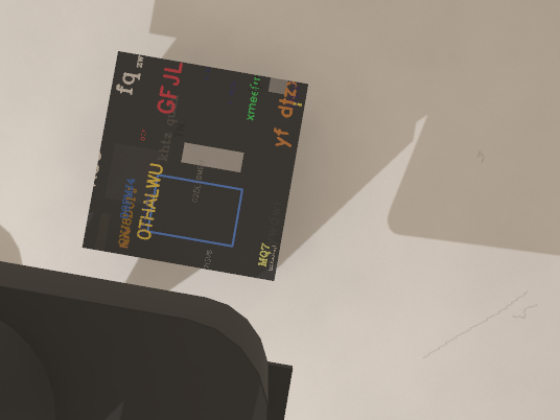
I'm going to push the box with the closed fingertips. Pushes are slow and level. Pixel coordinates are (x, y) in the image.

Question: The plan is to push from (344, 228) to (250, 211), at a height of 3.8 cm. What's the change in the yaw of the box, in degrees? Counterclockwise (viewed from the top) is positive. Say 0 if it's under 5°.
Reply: -8
